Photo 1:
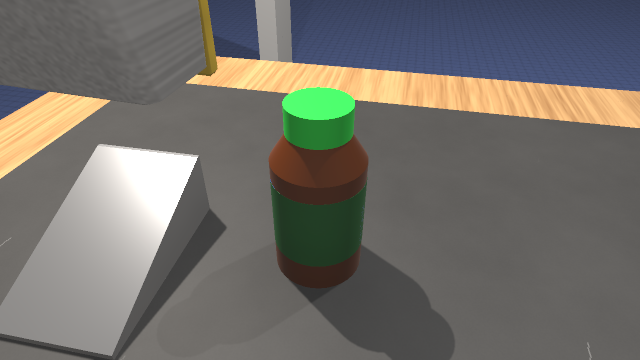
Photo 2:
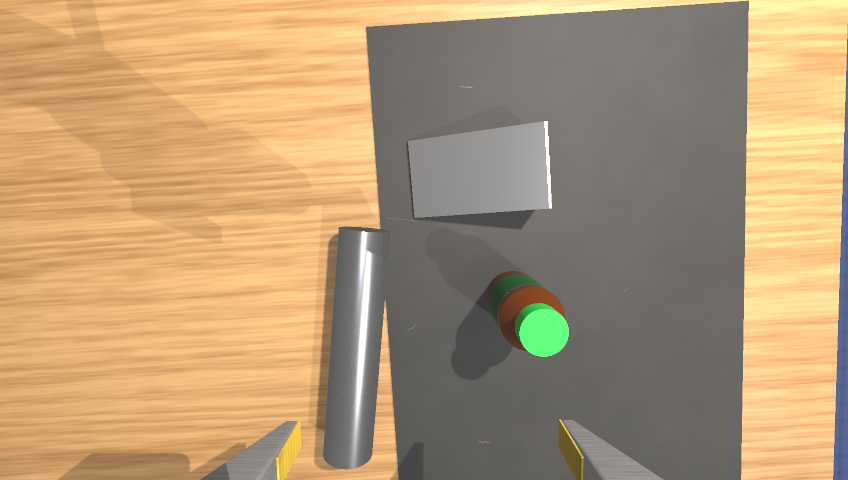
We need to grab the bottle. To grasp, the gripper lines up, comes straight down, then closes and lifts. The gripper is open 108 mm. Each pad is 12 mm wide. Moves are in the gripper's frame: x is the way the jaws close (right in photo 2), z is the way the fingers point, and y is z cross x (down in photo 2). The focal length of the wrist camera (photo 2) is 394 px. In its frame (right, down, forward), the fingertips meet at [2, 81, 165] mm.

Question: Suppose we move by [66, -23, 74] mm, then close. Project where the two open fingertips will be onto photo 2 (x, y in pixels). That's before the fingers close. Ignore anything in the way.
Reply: [448, 324] and [628, 322]

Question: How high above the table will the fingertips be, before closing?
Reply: 72 mm

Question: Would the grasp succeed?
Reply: Yes.

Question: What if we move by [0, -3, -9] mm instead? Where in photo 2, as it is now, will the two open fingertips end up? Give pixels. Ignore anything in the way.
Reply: [292, 439] and [565, 438]

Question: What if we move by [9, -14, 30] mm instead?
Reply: [336, 371] and [556, 369]
